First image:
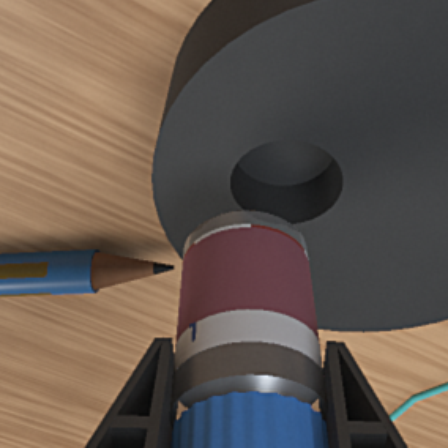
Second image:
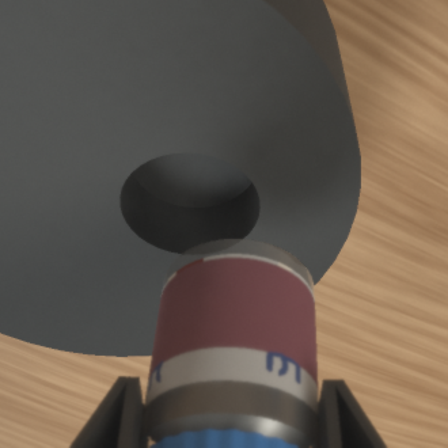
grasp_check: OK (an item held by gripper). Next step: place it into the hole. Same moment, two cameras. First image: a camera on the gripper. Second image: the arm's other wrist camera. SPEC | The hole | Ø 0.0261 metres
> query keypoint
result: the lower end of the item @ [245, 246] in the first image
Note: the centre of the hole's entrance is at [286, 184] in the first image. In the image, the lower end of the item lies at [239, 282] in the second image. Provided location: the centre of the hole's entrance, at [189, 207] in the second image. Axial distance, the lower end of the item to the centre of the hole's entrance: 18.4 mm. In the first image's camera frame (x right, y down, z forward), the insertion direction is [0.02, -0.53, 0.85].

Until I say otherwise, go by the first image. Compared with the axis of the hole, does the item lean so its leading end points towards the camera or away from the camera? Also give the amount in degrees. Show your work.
If it were straight, the item would be seen about 49° from end-on
It's seen about 50° from end-on
Its back end leans 50 - 49 = 1° away from the camera, so its leading end points towards the camera
Answer: 1 deg towards

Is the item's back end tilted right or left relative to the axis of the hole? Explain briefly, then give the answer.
Leading end at [245, 246]
30 mm back along its center line: [248, 394]
If it were straight, that would be at [242, 392]
The difference has a component of 6.5 px right
At about 6.19 px/mm, that's 6.5 / 6.19 = 1.1 mm
Its back end leans asin(1.1 / 30) = 2° that way, so its leading end points left
Answer: right
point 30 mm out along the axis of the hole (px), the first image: [293, 295]
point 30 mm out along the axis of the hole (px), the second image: [179, 336]
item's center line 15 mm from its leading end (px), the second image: [235, 354]
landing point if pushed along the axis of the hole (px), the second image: [239, 207]
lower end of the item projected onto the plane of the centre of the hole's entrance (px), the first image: [246, 183]
